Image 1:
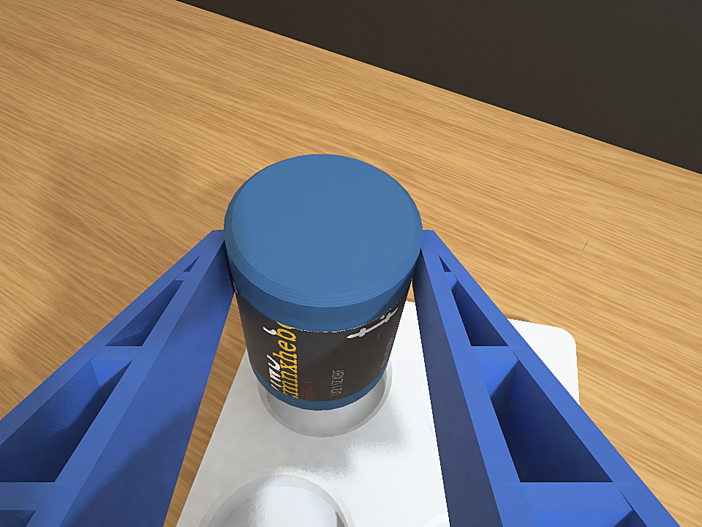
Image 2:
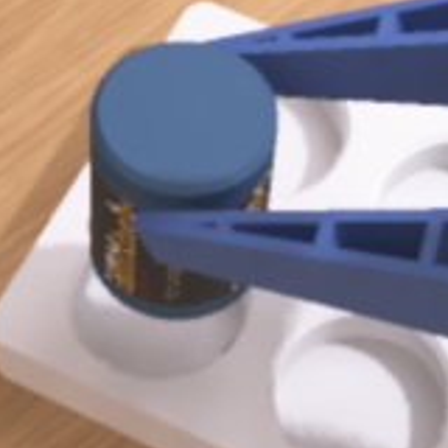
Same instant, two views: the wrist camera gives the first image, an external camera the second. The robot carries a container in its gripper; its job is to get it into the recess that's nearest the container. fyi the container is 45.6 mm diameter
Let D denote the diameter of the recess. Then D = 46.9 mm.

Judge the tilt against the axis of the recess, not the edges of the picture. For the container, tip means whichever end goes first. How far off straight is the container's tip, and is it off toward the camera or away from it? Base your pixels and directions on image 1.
4°, away from the camera

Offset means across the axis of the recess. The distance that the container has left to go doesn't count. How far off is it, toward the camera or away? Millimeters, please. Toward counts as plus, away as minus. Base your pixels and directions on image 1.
+6.2 mm

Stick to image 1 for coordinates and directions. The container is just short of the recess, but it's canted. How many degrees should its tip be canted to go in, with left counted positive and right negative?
-4°

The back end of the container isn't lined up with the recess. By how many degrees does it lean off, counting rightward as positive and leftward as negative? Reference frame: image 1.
+4°

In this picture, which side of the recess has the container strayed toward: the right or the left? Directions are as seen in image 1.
It has strayed toward the left.
